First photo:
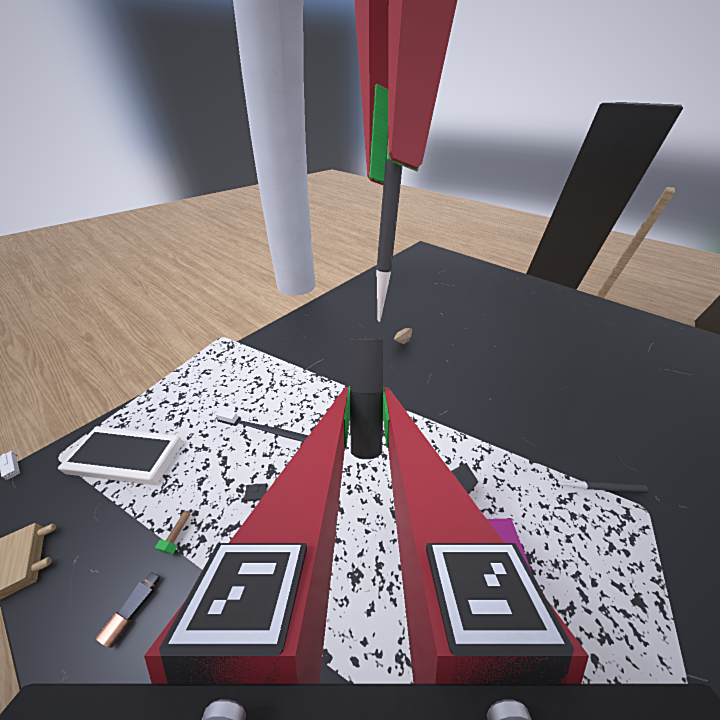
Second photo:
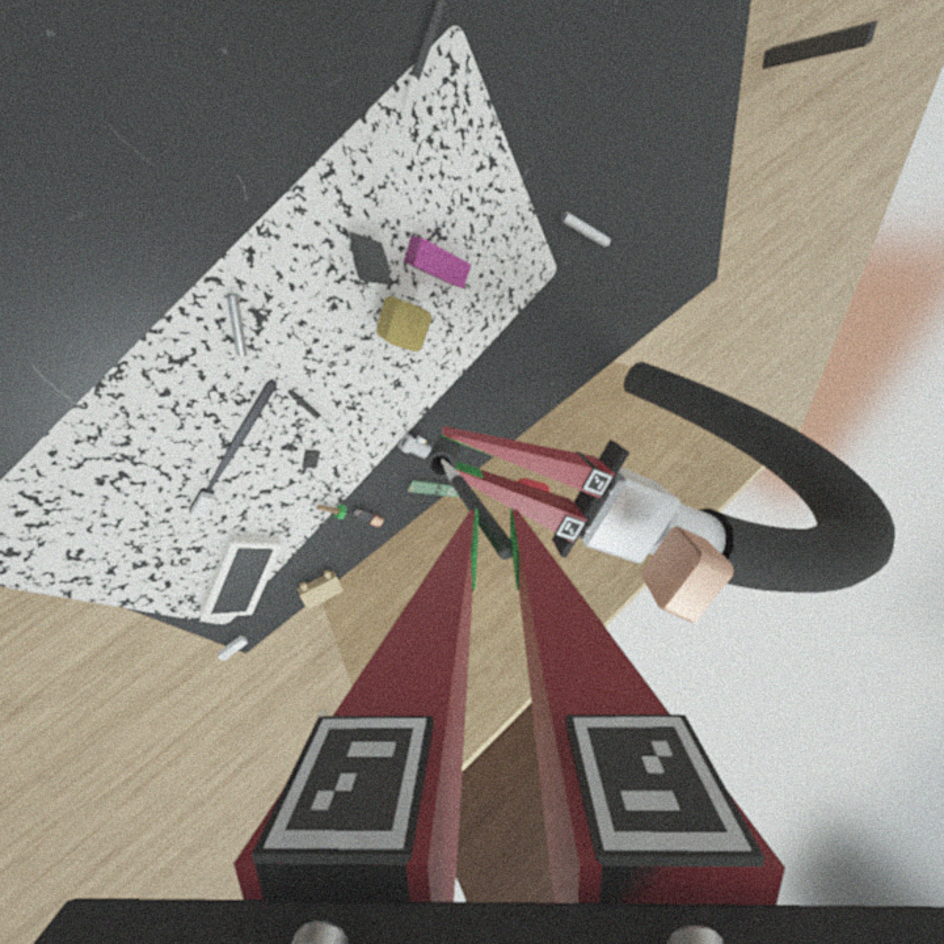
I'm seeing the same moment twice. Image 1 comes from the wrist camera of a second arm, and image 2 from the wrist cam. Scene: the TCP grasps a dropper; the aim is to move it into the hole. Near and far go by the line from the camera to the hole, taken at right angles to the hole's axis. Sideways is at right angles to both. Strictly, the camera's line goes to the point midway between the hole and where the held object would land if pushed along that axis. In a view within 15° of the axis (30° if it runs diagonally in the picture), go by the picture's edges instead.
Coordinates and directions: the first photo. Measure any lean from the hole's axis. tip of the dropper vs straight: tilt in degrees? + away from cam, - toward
+23°
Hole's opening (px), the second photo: (440, 465)
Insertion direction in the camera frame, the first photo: [0.00, 1.00, 0.07]
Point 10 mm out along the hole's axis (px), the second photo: (438, 471)
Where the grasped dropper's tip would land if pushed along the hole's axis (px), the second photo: (444, 455)
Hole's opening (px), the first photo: (366, 338)
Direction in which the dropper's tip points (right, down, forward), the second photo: [-0.36, -0.38, 0.85]
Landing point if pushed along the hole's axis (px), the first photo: (379, 338)
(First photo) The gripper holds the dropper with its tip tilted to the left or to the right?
The tip is tilted to the left.
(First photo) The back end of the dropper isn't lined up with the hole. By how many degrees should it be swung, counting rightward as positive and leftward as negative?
-4°
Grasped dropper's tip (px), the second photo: (442, 460)
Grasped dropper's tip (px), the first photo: (379, 321)
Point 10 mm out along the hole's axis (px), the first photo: (366, 319)
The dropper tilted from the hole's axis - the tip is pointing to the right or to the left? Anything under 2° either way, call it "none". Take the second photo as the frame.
Left
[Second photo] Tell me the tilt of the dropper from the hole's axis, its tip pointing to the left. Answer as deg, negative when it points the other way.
23
